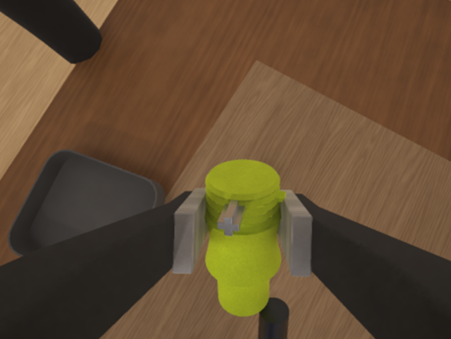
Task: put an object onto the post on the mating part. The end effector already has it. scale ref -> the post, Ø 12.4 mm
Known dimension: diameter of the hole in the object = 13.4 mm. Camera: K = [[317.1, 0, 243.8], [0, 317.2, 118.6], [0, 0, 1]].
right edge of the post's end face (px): (289, 311)
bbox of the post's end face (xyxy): [259, 297, 289, 323]
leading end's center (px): (243, 293)

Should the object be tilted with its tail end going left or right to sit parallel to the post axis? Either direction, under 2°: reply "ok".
ok
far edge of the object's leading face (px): (245, 273)
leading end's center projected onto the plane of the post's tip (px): (243, 294)
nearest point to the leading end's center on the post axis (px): (274, 309)
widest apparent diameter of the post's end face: 31 px
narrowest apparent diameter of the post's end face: 26 px
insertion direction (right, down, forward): [-0.02, 0.95, 0.31]
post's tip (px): (274, 310)

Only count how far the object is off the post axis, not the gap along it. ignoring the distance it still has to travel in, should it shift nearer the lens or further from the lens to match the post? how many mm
nearer the lens, 6.4 mm

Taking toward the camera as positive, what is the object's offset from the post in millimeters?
-6.4 mm
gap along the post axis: 0.5 mm
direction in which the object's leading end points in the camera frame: [0.01, 0.94, 0.33]
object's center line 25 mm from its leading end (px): (243, 246)
